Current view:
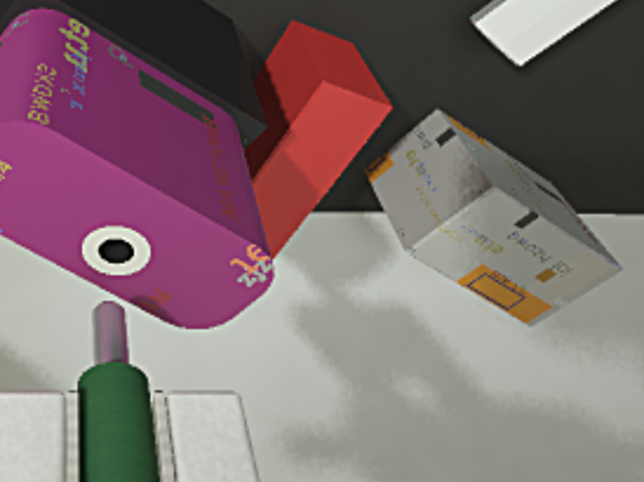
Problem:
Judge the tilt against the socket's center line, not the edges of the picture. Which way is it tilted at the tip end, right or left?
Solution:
left
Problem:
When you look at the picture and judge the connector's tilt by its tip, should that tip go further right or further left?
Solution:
The tip should go further right.
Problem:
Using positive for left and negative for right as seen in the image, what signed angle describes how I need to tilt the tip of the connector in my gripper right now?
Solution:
-4°
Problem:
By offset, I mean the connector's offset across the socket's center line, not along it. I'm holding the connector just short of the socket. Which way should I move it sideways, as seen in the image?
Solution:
Right.
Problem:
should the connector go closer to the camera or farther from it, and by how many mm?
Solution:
closer to the camera, 5 mm
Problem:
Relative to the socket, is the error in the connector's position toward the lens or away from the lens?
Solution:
Away from the lens
